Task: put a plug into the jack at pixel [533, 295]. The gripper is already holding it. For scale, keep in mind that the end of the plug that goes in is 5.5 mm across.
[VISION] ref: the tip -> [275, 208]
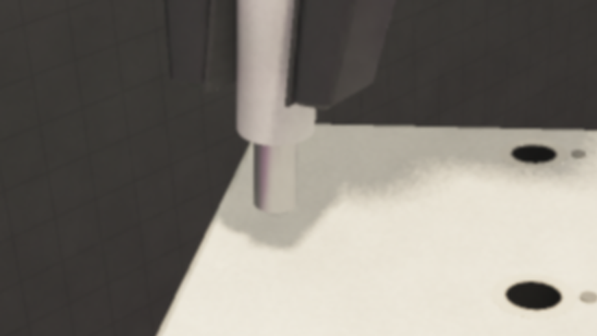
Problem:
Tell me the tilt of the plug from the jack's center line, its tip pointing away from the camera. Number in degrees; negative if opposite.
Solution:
1.1
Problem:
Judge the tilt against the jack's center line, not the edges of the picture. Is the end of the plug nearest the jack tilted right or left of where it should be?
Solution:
left
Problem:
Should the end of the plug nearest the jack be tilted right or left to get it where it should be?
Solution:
right
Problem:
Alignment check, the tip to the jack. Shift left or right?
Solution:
right
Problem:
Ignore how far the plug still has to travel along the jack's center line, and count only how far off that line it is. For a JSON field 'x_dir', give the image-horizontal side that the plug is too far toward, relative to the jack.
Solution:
left
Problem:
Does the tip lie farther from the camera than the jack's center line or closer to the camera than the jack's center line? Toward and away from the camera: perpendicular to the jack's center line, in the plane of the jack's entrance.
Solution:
farther
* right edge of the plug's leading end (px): [290, 208]
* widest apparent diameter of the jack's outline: 58 px
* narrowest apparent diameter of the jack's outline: 30 px
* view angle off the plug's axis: 60.4 degrees
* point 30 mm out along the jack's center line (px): [545, 44]
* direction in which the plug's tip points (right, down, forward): [0.01, 0.88, 0.47]
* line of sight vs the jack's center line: 57.7 degrees
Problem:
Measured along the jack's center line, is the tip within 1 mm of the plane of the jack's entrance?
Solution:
no
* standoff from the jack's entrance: 4 mm
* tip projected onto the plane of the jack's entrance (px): [277, 238]
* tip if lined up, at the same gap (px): [535, 262]
